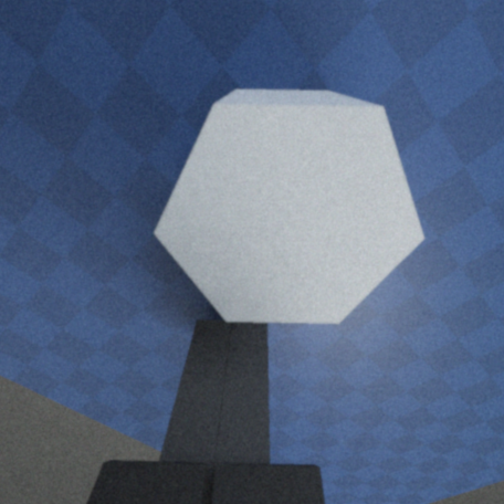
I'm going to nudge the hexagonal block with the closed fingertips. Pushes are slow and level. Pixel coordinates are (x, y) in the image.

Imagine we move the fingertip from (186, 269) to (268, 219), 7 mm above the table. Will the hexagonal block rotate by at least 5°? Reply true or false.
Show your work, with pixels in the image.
In the image, it goes mostly right.
The center of mass is at (282, 194). Projected to the push's height, it's at (279, 177).
The push's line passes below the center of mass.
Pushing right, below the center of mass, turns it counterclockwise.
Answer: true
